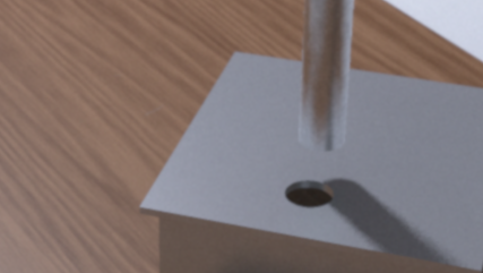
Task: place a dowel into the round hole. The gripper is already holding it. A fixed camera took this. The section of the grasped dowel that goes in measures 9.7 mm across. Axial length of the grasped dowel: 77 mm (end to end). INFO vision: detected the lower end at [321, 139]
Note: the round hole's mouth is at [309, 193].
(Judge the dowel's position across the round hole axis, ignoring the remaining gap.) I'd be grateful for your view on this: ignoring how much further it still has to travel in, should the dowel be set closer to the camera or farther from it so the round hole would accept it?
closer
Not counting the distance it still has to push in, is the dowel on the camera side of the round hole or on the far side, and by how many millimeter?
On the far side, 8.2 mm.
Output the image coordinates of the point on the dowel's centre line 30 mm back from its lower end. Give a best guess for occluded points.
[328, 12]
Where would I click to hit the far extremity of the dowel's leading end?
[322, 127]
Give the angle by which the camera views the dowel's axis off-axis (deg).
58°
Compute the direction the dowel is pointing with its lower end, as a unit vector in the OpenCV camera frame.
[0.04, 0.83, 0.55]
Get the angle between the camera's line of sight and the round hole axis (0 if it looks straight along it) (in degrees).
56°
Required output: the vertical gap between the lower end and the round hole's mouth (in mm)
8.6 mm
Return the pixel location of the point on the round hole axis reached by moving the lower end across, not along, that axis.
[310, 159]
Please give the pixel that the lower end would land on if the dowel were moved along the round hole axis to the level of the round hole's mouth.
[319, 173]
